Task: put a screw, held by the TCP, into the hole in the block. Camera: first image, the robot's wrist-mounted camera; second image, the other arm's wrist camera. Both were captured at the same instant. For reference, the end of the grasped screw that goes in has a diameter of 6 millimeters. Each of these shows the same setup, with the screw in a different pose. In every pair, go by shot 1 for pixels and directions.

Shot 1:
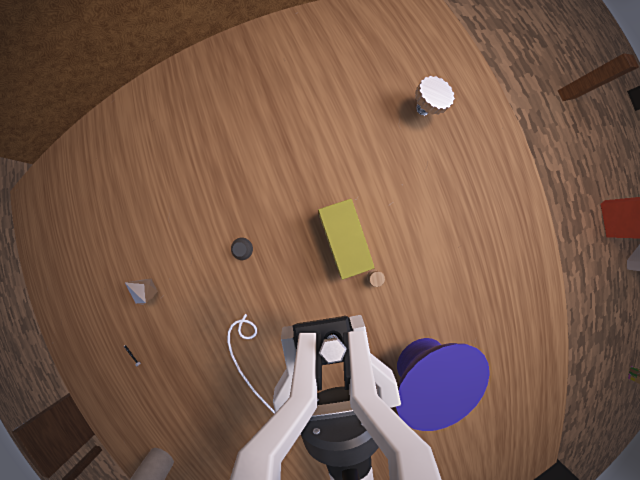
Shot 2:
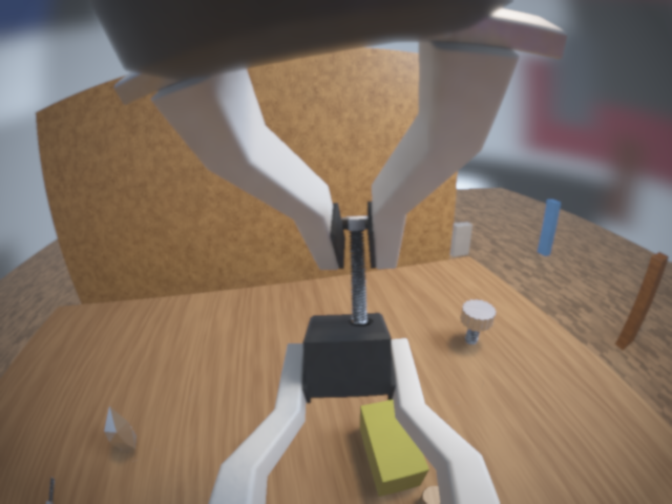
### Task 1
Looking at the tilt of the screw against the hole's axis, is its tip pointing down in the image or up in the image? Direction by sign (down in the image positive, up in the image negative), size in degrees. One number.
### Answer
0

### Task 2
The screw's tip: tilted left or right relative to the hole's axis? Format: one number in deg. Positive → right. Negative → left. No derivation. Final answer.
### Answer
0

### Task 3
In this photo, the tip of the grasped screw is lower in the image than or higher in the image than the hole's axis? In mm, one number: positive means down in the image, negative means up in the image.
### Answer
0

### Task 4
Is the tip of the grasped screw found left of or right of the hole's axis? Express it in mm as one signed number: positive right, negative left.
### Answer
0
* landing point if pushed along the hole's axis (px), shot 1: x=332, y=339
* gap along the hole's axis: 0 mm

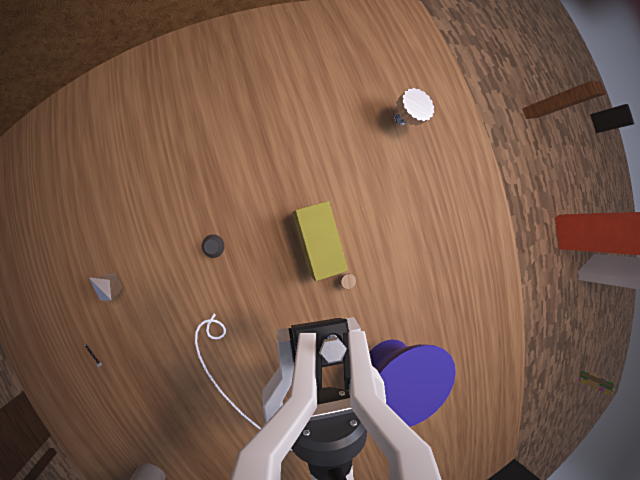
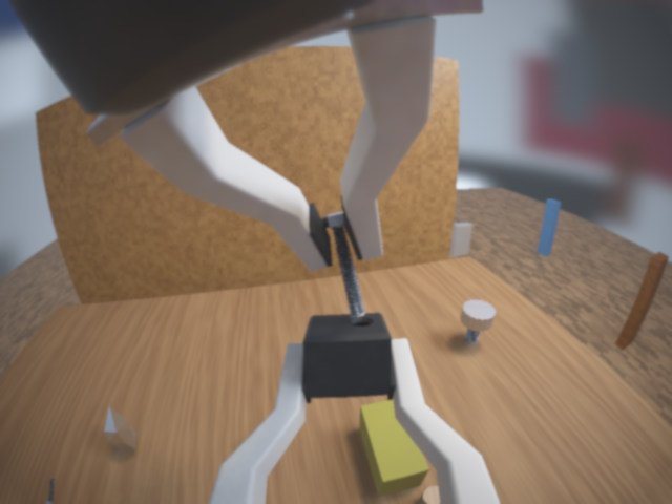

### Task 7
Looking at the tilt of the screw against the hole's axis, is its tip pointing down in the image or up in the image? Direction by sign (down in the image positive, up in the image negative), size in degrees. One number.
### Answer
0

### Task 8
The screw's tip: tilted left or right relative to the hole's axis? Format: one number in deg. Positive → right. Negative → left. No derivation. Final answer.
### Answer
10

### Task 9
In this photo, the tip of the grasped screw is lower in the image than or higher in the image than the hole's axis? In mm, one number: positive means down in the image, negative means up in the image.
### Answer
-1

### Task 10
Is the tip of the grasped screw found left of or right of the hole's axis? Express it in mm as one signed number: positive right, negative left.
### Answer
-1
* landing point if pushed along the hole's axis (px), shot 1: x=331, y=339
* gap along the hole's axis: 2 mm

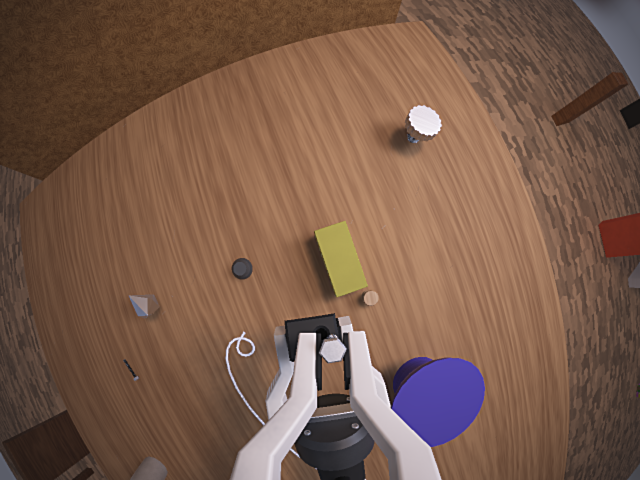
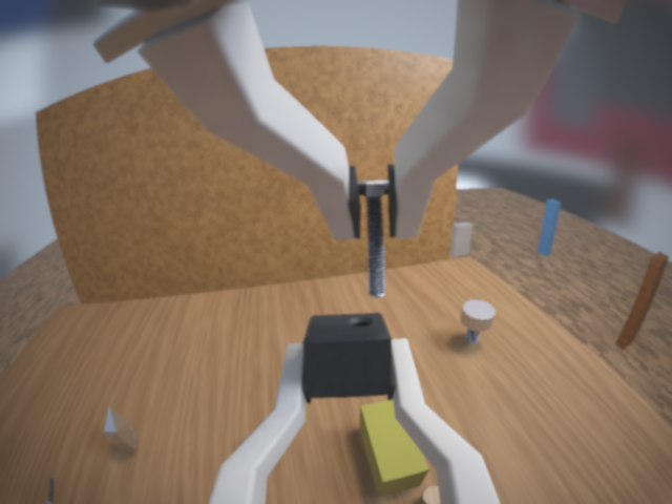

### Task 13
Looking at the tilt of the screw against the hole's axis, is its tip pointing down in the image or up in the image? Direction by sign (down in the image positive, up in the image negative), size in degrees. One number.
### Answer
-8

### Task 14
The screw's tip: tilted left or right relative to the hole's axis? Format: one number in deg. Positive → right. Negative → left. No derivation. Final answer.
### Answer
0

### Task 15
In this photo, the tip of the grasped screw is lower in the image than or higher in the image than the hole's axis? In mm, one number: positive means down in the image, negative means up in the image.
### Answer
4

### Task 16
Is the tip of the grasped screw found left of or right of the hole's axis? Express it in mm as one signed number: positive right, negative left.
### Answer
6
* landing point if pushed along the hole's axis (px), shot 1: x=332, y=340
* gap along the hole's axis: 12 mm

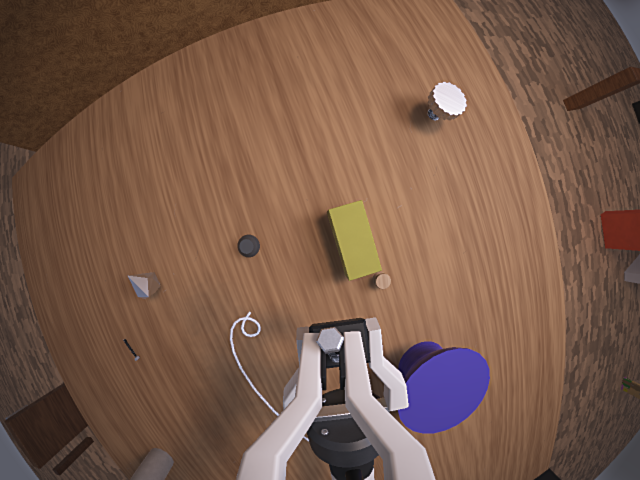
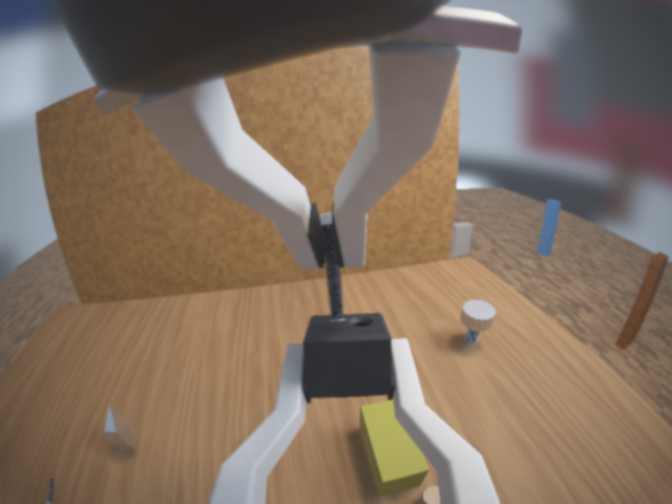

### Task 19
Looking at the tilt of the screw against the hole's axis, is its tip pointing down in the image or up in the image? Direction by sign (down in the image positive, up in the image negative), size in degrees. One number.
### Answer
21

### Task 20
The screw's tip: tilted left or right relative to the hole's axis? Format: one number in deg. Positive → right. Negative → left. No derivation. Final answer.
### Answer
6

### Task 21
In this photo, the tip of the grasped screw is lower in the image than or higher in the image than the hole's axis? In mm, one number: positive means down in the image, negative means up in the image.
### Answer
8

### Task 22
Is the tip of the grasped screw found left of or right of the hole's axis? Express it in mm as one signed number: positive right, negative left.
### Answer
-7
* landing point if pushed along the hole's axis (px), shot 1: x=336, y=356
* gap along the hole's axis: 3 mm

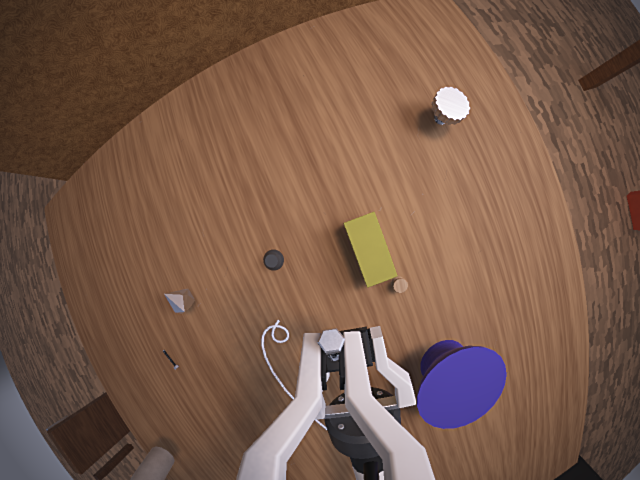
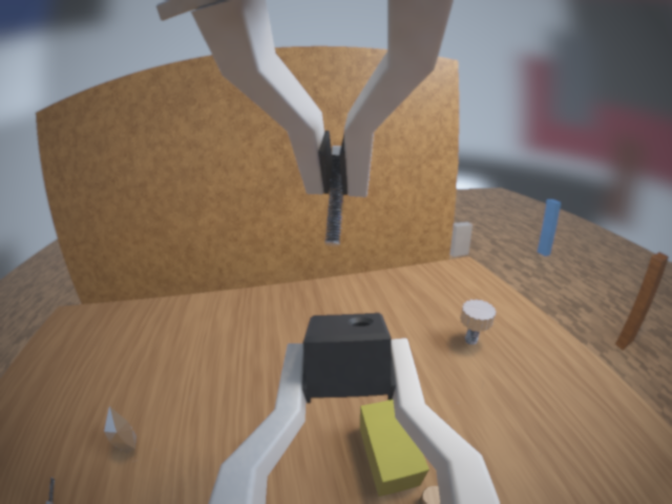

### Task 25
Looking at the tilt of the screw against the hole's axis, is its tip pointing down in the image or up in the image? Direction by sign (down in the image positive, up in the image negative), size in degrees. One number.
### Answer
19

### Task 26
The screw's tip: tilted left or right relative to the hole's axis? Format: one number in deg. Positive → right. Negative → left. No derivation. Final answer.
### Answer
-4

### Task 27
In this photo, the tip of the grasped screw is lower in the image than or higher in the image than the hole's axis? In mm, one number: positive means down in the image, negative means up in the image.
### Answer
-1

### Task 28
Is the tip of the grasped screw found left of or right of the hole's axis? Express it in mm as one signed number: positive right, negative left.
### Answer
-10
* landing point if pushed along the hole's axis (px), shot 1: x=339, y=347
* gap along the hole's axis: 29 mm

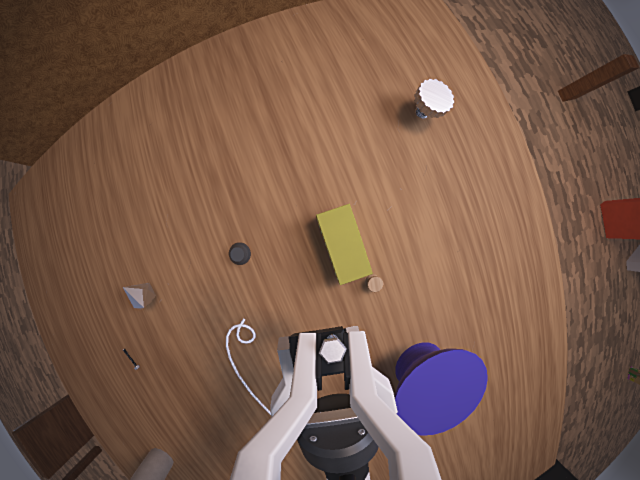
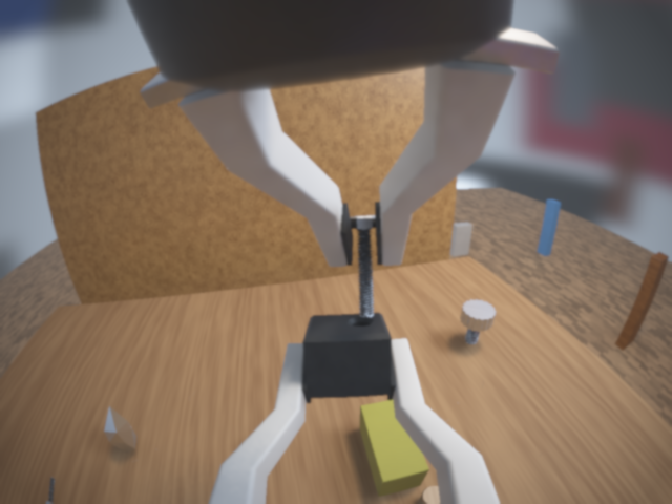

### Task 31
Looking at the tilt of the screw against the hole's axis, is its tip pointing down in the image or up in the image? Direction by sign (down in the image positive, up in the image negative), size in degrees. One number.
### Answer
0

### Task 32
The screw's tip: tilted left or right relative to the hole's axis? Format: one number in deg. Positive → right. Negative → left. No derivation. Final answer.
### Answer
0

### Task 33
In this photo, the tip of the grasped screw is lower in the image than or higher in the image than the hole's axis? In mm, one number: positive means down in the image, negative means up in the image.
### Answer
-7

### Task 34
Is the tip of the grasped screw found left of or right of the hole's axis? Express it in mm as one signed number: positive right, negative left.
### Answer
2
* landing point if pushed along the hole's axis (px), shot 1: x=332, y=339
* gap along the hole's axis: 0 mm
